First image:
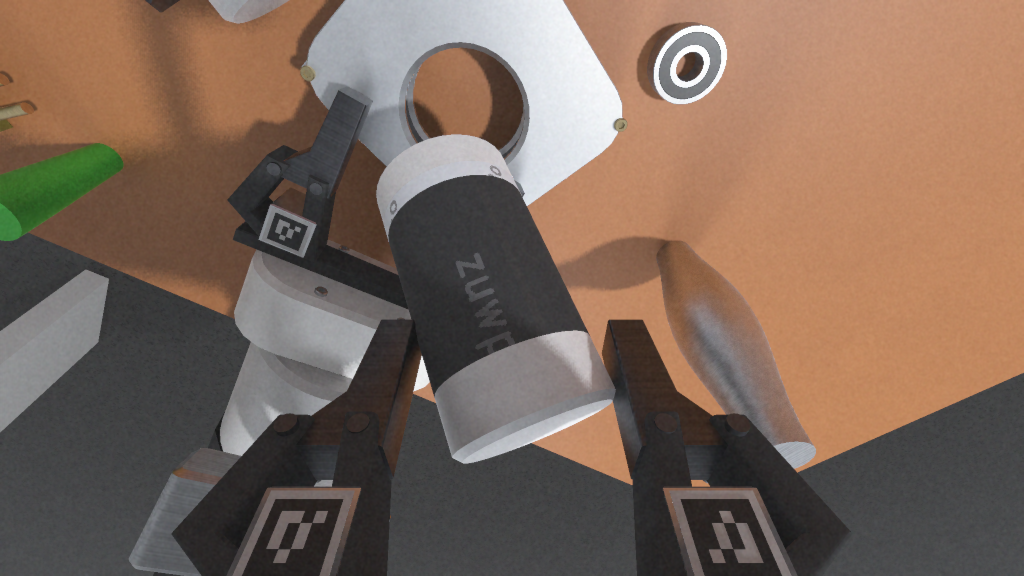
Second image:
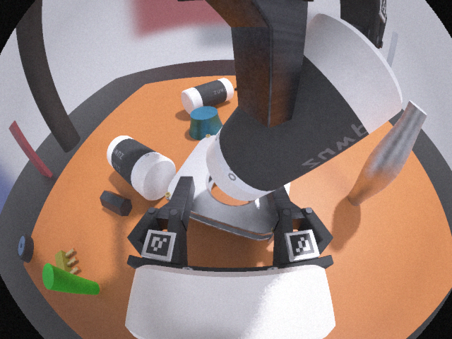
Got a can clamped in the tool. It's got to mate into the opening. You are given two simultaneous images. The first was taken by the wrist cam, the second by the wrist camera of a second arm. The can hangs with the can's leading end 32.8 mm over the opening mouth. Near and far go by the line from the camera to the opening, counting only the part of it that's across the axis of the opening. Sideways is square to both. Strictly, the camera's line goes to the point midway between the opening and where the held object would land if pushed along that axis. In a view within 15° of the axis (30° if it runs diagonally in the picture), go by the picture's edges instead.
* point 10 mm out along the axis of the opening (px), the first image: (462, 125)
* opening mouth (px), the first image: (464, 117)
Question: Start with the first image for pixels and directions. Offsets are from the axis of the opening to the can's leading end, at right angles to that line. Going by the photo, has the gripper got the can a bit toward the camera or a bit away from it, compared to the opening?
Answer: A bit away from the camera, 15 mm.
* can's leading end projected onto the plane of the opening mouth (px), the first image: (452, 150)
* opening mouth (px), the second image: (235, 179)
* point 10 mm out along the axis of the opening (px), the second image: (235, 171)
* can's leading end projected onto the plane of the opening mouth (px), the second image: (238, 193)
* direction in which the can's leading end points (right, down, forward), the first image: [-0.35, -0.84, 0.41]
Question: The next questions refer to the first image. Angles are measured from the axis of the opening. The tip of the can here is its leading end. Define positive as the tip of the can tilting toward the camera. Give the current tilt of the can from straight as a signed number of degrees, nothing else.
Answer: 16
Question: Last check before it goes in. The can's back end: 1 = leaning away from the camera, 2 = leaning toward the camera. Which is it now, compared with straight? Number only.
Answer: 1
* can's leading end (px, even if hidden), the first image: (442, 184)
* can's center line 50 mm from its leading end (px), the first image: (489, 305)
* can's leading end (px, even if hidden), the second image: (239, 166)
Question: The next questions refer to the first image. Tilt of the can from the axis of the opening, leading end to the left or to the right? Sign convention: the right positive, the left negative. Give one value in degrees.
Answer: -29
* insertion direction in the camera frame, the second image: [0.03, 0.67, 0.74]
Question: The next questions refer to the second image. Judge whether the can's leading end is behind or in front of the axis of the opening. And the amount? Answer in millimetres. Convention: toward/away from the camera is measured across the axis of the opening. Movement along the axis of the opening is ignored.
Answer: in front, 14 mm
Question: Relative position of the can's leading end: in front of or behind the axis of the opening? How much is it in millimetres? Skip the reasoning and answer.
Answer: in front, 14 mm
